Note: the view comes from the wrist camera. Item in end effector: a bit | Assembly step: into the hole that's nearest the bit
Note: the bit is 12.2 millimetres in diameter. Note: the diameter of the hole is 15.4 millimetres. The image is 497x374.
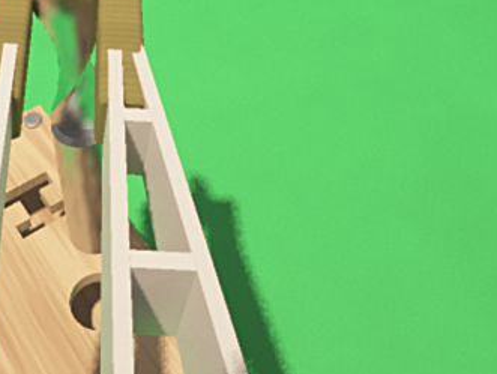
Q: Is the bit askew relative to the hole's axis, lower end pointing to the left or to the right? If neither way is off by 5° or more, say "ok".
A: ok

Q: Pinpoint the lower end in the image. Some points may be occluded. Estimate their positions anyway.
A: [94, 233]

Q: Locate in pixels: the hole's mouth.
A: [98, 300]

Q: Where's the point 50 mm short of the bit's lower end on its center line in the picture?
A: [75, 85]

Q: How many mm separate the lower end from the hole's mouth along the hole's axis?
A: 30.1 mm

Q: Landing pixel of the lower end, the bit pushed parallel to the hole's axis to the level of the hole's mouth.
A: [102, 300]
